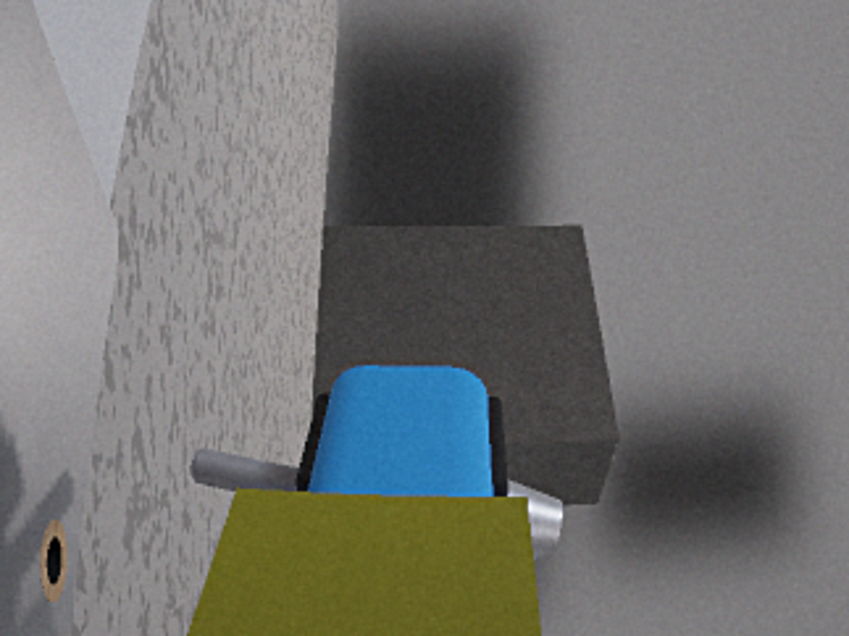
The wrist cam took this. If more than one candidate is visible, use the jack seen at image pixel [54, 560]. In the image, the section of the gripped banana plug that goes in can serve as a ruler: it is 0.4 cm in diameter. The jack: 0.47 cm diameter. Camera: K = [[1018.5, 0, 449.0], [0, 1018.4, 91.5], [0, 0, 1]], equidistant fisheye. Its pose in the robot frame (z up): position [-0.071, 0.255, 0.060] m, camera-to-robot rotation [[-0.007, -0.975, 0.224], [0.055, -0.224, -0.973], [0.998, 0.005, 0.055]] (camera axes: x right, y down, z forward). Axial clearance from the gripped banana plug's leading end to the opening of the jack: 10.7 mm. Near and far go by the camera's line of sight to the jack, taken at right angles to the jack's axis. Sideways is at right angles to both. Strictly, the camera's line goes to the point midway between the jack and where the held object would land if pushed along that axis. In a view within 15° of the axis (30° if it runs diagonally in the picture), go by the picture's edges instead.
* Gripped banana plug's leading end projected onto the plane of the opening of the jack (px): (99,458)
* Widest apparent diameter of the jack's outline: 48 px
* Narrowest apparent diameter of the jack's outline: 16 px
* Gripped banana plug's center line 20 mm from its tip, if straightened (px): (380,468)

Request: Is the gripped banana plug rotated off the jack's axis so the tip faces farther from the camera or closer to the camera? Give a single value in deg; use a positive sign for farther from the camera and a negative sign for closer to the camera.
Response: 1

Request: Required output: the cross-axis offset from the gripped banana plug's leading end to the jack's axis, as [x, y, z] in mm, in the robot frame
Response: [-8.0, 16.3, 0.0]

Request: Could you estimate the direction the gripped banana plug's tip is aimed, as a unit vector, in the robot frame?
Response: [0.17, -0.06, -0.98]

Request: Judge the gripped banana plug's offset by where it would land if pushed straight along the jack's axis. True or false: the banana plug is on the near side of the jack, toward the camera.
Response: False

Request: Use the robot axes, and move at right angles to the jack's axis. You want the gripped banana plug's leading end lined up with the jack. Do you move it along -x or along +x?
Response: -x

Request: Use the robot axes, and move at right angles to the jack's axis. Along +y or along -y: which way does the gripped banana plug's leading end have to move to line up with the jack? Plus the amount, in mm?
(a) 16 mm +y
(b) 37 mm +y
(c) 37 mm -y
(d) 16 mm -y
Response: a
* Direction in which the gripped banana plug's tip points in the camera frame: [-0.99, -0.16, 0.04]
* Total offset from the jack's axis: 18 mm
